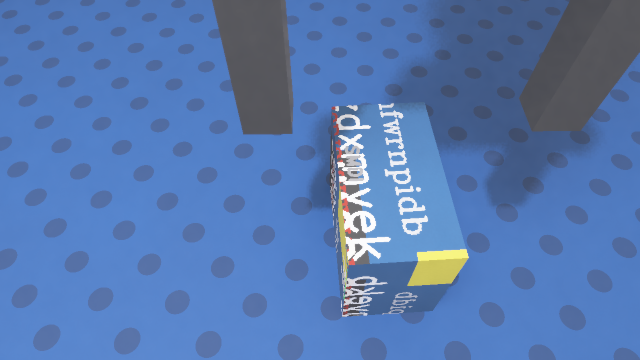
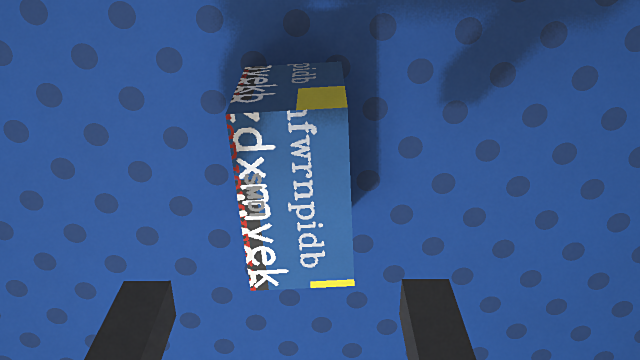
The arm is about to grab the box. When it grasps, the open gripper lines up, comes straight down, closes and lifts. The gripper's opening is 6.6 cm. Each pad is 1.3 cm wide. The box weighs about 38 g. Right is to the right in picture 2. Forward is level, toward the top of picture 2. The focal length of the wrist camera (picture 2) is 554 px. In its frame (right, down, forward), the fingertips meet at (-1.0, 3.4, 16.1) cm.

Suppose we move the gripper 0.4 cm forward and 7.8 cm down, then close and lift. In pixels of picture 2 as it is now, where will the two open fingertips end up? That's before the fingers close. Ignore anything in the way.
(215, 169) and (375, 168)

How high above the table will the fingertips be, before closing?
1.6 cm

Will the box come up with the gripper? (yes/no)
yes

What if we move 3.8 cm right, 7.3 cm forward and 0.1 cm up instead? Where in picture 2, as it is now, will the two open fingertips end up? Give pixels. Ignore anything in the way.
(300, 48) and (588, 46)
